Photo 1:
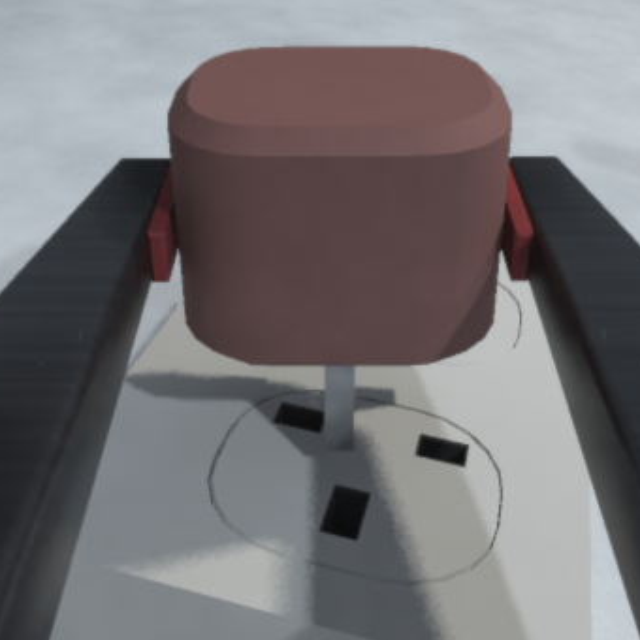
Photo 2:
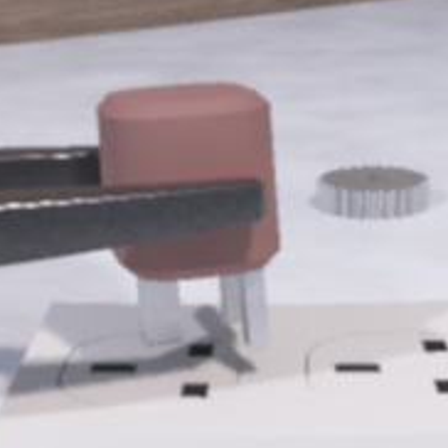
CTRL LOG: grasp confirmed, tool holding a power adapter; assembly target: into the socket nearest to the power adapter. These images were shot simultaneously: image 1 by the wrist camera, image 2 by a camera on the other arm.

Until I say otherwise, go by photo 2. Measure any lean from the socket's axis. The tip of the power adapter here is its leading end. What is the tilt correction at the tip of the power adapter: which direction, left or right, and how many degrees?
Left, 3°
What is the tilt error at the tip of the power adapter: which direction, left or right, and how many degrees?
Right, 3°
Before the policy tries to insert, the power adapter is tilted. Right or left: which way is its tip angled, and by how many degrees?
Right, 3 degrees
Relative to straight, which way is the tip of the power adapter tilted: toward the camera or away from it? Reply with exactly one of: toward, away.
toward
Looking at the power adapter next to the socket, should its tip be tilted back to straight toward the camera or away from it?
Its tip should be tilted back away from the camera.
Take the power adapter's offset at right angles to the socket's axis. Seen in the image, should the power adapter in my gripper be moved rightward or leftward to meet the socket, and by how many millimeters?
Leftward, 10.0 mm
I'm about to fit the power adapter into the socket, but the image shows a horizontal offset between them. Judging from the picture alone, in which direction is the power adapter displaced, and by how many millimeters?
Right, 10.0 mm.
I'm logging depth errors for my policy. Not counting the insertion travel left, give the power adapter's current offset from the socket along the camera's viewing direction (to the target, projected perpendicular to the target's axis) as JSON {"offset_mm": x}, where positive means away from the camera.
{"offset_mm": 4.6}
